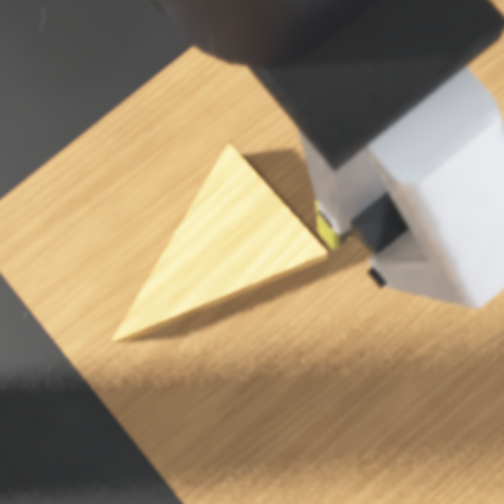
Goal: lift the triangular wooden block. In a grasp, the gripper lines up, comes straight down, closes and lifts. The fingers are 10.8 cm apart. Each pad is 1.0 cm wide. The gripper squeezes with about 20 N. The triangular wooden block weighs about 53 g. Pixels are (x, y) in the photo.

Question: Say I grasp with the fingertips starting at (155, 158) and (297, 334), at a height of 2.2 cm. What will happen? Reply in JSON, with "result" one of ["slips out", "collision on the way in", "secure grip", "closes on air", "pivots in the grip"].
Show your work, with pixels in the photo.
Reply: Way in: clear.
The fingers overlap it by 0.3 cm from their tips.
Width at the pads: 5.0 cm
Once gripped, the pads press on it about 20° from head-on.
Weight: about 53 g
Center of mass: (226, 248), 0.1 cm horizontally from the middle of where it's gripped
The pads can hold that.
Answer: {"result": "secure grip"}
